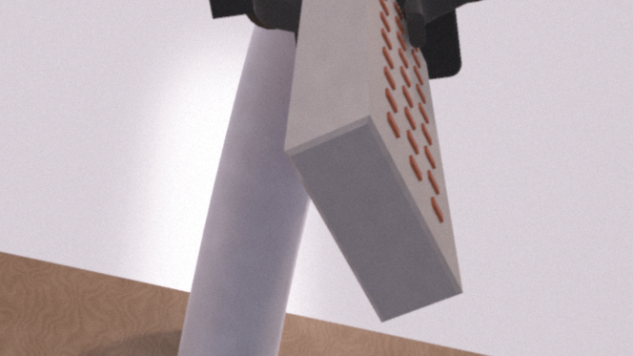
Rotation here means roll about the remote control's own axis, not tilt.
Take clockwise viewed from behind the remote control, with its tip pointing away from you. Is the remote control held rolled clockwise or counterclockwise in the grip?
clockwise

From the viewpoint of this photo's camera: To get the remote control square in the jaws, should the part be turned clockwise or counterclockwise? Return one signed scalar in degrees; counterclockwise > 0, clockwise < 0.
-17.7

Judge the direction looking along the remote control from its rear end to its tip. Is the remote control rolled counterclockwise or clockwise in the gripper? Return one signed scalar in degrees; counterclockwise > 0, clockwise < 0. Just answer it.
-17.7
